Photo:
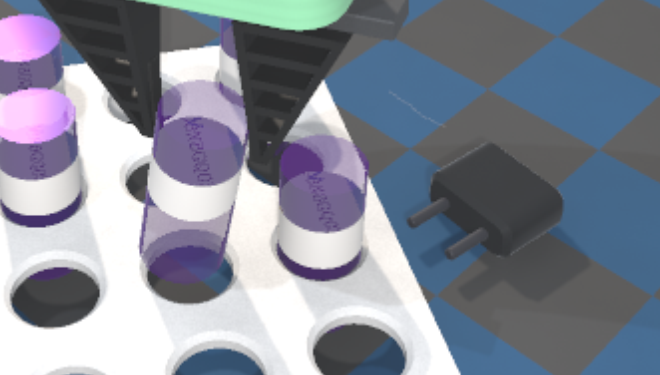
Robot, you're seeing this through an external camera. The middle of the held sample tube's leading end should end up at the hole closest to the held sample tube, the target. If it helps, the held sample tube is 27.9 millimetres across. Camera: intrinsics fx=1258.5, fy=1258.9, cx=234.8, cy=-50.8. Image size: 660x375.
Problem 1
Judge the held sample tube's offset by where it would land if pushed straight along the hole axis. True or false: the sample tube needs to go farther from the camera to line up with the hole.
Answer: False
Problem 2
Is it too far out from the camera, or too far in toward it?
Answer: Too far out from the camera, 3.9 mm.
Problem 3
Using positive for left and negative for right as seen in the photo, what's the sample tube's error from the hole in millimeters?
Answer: +2.6 mm
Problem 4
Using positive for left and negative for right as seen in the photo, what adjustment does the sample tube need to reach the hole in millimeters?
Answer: -2.6 mm
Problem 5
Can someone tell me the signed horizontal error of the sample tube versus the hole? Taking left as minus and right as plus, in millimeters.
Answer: -2.6 mm
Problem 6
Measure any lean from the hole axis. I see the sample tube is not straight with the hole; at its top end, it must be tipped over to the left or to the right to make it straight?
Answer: It must be tipped to the left.
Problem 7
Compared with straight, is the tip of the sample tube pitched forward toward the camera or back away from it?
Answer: The tip is pitched back away from the camera.
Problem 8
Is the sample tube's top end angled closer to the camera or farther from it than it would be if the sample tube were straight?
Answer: It's angled closer to the camera.
